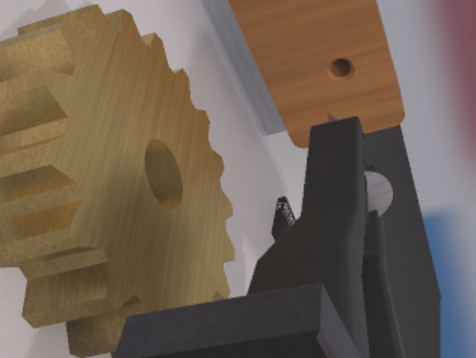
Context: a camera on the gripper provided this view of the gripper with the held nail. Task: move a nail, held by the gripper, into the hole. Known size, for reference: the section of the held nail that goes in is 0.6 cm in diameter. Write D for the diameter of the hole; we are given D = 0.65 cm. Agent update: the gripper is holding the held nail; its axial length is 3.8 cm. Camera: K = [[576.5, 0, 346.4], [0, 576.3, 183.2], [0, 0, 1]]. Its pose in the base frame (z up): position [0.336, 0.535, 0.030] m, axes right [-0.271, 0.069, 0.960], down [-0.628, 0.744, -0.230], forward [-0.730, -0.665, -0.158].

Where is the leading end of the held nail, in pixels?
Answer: [328, 114]
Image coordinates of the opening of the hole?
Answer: [340, 70]
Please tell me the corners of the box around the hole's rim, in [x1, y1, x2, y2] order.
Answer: [330, 60, 351, 79]
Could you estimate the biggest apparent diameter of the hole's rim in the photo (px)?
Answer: 21
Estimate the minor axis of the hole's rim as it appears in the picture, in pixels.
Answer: 18
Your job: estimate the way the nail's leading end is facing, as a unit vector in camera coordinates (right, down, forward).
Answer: [-0.22, -0.57, 0.79]
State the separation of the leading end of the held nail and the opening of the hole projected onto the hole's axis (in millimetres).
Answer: 27.1
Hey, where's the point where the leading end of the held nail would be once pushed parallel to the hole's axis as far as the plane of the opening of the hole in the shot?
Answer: [327, 62]
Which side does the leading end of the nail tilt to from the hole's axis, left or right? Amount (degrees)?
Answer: Can't tell exactly from this view: somewhere between 16 degrees left and 18 degrees right. A closer look or another angle would help.
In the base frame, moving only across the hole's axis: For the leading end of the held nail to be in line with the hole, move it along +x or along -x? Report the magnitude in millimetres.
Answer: 3.7 mm -x
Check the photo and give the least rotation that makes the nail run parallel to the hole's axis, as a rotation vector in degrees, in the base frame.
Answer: [-12, 1, 3]
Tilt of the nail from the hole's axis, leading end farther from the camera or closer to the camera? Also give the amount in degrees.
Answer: Can't tell exactly from this view: somewhere between 2 degrees farther and 36 degrees farther. A closer look or another angle would help.
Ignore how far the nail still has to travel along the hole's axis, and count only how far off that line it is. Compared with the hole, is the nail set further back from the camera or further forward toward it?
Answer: Further forward
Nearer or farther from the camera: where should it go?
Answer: farther
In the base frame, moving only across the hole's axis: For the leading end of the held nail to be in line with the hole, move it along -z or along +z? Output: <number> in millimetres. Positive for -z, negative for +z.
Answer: -3.2
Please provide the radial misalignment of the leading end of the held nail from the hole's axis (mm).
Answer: 4.9
